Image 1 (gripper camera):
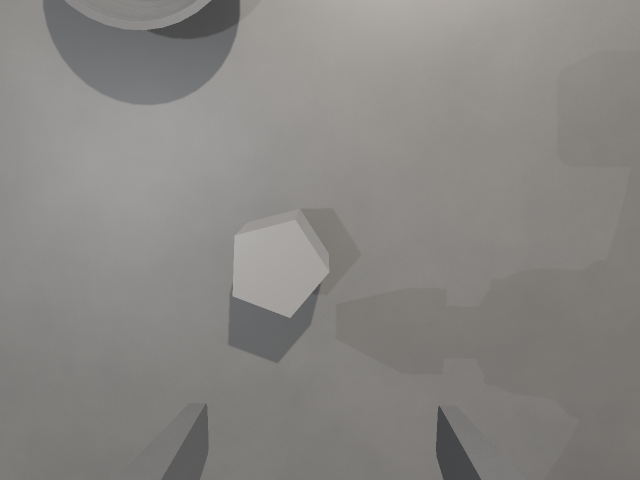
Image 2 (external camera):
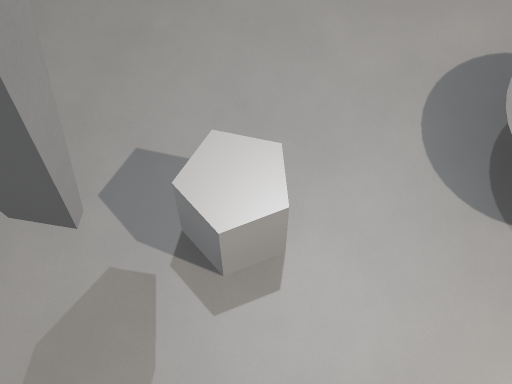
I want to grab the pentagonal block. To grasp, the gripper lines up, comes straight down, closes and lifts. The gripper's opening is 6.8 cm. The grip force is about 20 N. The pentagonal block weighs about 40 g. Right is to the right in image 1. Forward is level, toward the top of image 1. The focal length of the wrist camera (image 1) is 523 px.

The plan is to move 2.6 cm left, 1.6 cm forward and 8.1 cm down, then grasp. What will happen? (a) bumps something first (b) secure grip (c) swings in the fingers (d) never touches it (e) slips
b

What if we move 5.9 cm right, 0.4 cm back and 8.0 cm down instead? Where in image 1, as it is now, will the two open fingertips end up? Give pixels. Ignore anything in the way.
(378, 339) and (530, 341)

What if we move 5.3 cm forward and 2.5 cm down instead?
(218, 236) and (427, 238)

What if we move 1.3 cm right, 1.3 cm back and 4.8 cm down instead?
(269, 390) and (443, 392)
